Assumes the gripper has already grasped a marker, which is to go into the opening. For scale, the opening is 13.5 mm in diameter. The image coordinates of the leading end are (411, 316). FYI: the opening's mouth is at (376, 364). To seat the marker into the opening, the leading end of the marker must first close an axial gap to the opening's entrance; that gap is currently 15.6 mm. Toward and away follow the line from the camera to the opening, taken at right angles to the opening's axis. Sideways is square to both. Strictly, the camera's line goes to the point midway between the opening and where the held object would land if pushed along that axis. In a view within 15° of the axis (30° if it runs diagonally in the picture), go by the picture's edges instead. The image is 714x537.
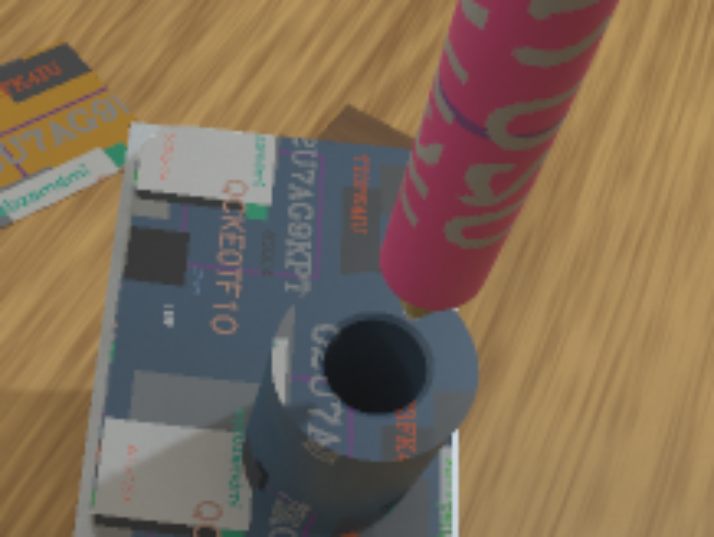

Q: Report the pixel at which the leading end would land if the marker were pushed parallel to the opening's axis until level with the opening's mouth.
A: (387, 361)
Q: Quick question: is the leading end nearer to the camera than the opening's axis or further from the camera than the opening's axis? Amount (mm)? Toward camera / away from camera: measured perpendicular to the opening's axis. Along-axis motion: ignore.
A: 1.0 mm further
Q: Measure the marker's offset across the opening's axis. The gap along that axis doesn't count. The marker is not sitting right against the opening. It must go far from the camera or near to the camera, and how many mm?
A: Near to the camera, by 1.0 mm.
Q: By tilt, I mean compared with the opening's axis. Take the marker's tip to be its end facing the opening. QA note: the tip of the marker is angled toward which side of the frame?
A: Right
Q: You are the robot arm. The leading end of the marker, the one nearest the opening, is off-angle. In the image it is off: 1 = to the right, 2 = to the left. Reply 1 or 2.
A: 1
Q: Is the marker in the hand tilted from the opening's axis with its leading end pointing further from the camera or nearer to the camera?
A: Further
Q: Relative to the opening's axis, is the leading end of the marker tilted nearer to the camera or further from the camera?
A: Further
